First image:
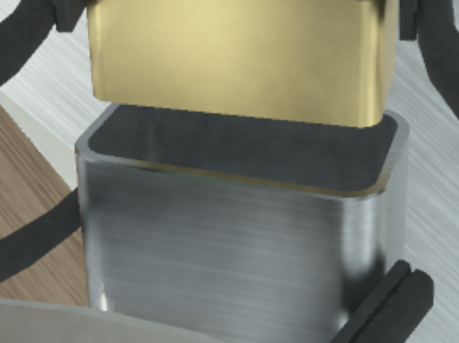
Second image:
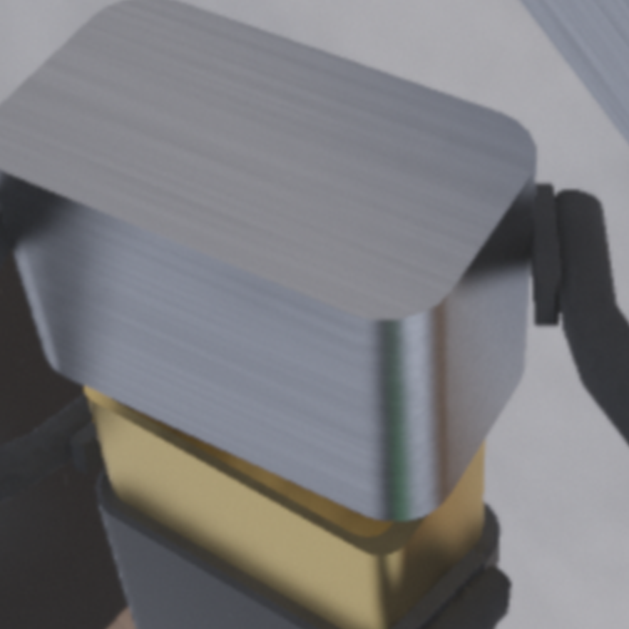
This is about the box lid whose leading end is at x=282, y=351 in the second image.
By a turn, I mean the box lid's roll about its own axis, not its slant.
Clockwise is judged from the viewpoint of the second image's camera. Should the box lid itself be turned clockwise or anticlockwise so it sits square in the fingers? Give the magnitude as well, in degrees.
26° anticlockwise
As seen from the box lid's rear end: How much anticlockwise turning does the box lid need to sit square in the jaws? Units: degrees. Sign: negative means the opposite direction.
26
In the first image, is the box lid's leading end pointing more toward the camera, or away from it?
Toward
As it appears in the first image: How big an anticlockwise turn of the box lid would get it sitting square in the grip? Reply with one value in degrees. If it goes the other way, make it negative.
-26
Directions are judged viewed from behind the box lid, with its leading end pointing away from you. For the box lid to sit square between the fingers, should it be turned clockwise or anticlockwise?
Anticlockwise
